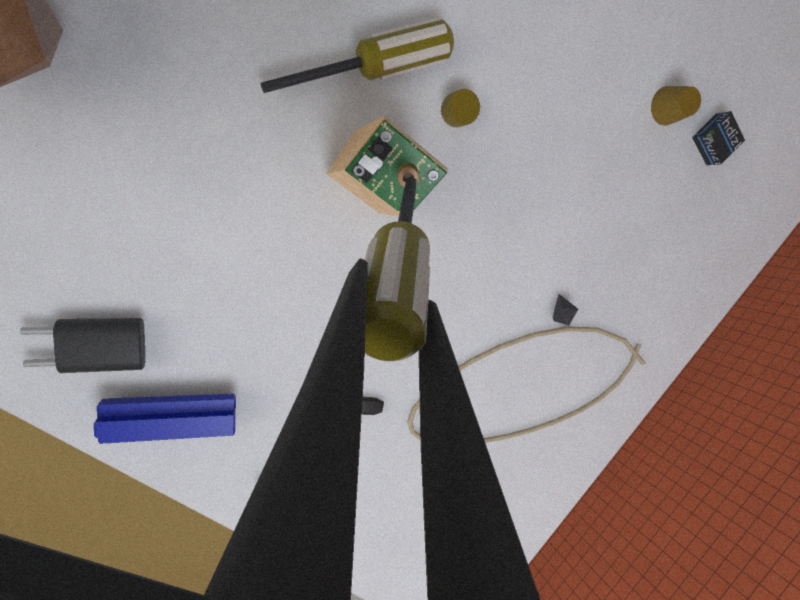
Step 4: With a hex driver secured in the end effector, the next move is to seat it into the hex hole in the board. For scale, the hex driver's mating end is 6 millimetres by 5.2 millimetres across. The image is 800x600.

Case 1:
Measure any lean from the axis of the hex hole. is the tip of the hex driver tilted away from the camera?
no

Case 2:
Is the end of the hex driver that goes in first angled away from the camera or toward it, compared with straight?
toward

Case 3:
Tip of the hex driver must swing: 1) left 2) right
1

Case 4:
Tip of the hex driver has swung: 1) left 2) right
2

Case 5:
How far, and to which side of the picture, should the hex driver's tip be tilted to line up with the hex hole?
6° to the left

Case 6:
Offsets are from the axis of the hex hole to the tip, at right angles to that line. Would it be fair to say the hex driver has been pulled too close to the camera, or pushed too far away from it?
pulled

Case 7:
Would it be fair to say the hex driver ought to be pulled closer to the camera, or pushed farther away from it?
pushed

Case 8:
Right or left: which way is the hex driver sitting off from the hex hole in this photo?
right
